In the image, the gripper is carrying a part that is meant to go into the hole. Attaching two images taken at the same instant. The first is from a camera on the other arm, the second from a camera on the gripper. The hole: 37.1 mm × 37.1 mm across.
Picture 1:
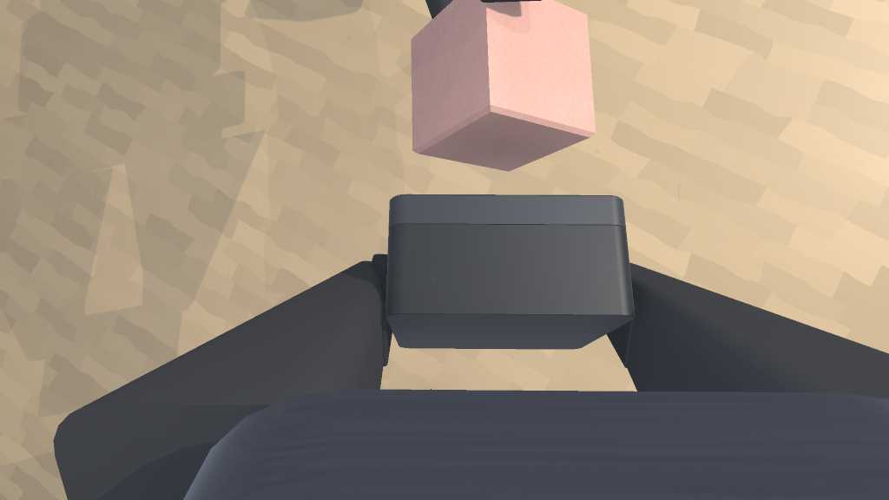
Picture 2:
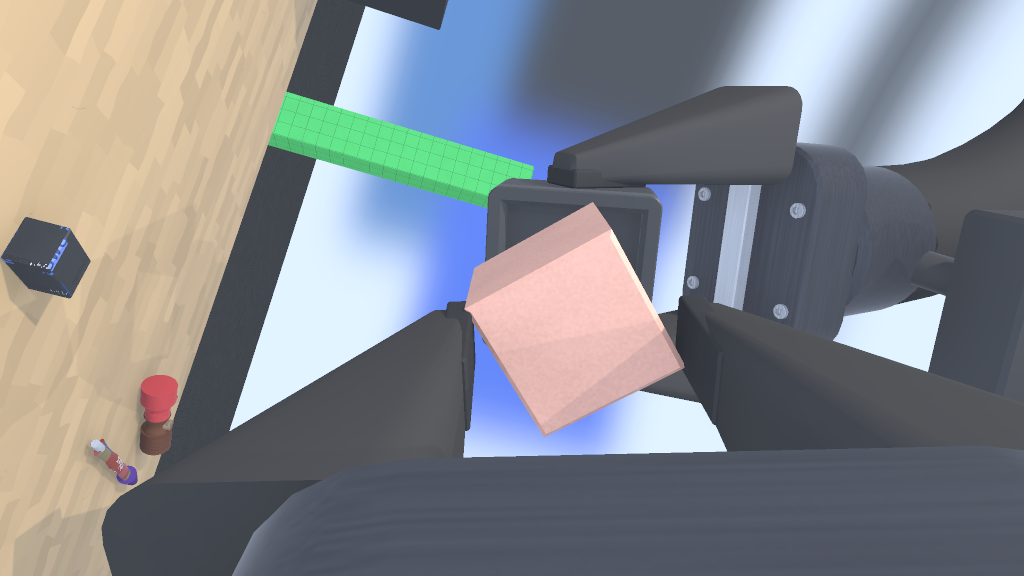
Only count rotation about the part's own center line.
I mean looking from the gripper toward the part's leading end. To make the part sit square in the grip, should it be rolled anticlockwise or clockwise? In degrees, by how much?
clockwise, 28 deg
